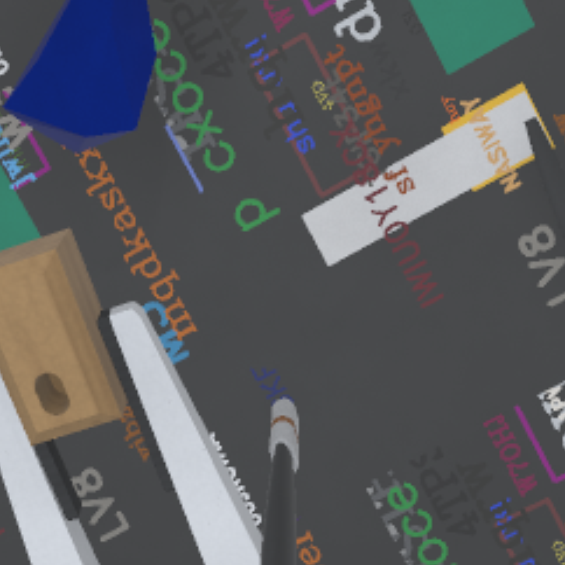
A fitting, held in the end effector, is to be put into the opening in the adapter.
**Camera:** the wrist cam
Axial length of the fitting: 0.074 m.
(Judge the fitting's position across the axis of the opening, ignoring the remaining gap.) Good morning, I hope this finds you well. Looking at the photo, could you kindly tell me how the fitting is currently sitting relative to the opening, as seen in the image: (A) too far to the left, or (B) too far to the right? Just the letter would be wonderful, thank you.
B
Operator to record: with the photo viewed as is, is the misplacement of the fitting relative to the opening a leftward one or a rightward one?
Rightward
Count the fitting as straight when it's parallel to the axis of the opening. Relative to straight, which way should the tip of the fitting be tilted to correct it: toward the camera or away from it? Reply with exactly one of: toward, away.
away
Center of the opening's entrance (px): [51, 394]
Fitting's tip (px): [286, 412]
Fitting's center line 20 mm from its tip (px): [282, 488]
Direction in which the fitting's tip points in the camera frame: [0.04, -0.52, 0.86]
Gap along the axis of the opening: 1 mm
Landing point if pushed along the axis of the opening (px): [285, 409]
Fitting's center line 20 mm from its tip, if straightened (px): [287, 467]
